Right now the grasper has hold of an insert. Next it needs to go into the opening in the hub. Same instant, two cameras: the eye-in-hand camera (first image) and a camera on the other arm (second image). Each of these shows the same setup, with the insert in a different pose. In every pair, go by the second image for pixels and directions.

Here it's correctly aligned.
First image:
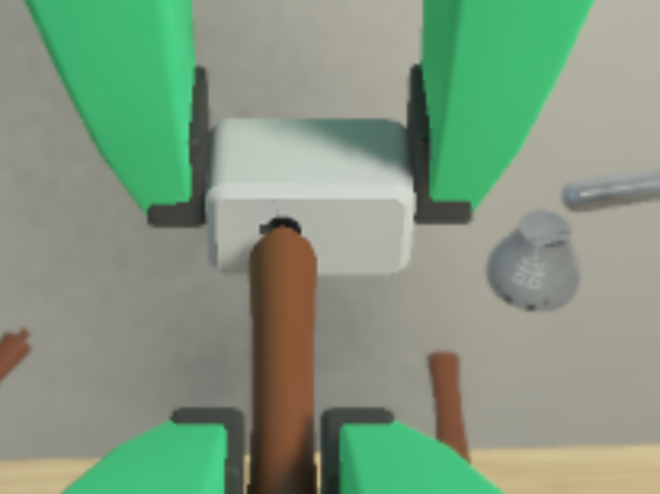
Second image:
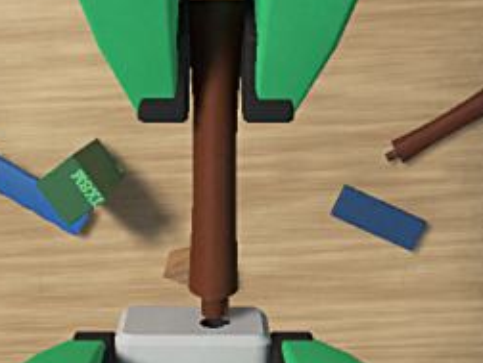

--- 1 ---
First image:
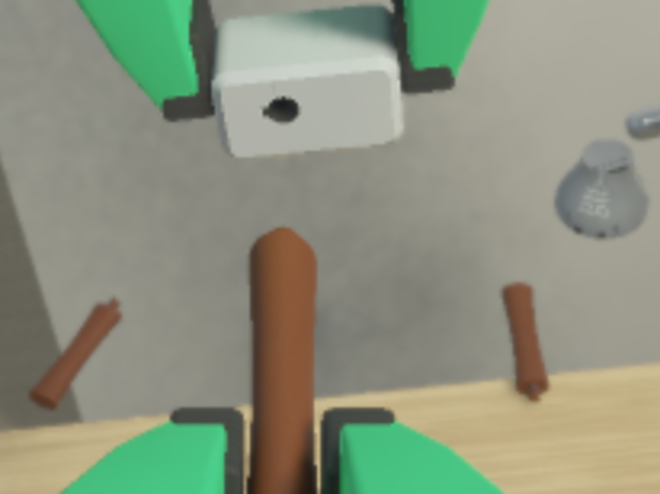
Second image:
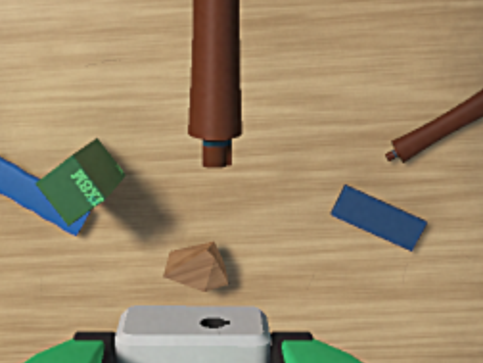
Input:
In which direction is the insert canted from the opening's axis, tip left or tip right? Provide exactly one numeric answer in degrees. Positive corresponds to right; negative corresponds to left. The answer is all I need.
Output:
0
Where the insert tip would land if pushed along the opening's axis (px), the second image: (213, 323)

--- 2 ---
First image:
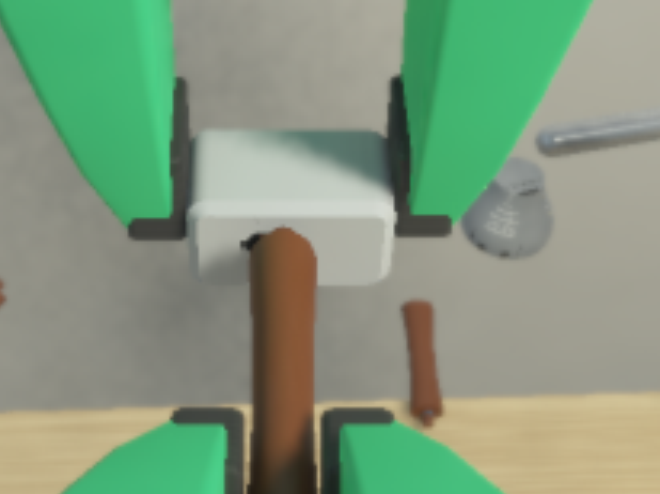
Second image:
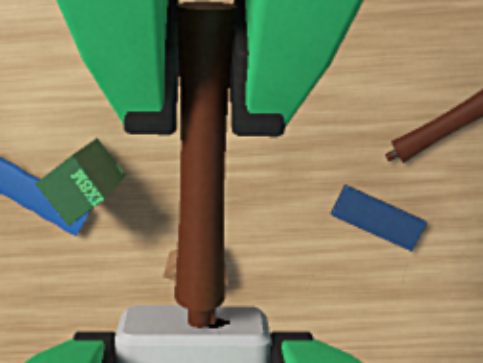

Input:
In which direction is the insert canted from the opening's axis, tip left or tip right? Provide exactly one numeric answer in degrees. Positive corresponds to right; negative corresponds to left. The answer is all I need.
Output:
-1
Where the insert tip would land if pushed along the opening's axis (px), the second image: (199, 327)

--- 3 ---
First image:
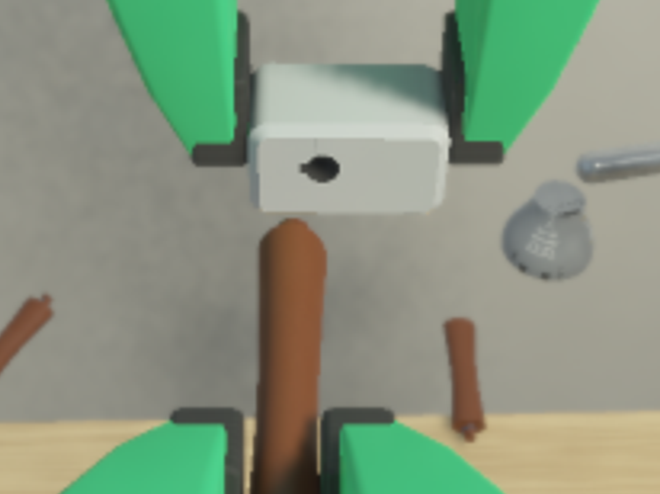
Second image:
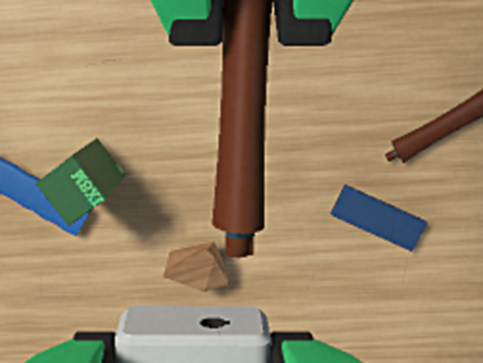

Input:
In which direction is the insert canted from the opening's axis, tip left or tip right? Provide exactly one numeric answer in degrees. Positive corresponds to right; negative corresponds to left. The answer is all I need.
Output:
-1
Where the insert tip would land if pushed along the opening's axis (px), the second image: (235, 324)
